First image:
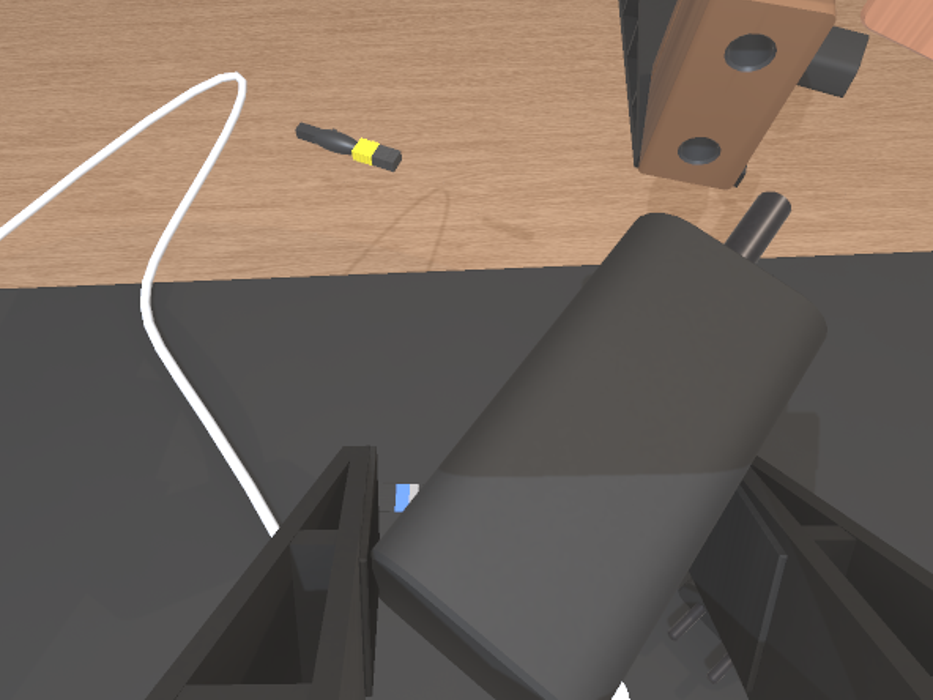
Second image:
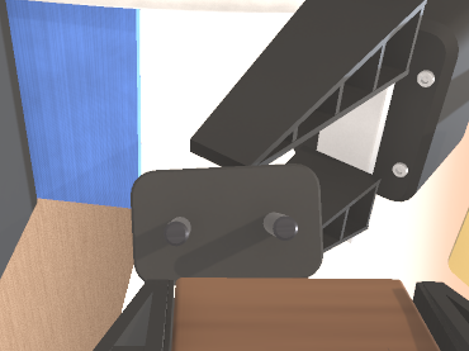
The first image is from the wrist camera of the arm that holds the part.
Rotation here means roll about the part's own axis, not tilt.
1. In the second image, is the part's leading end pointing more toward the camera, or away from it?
Toward

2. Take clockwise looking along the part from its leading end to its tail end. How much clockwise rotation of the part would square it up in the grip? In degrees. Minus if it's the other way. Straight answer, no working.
+4

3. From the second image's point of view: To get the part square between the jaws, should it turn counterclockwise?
No

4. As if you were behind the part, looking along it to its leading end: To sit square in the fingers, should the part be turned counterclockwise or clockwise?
Counterclockwise

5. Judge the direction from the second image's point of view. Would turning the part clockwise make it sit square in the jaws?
Yes
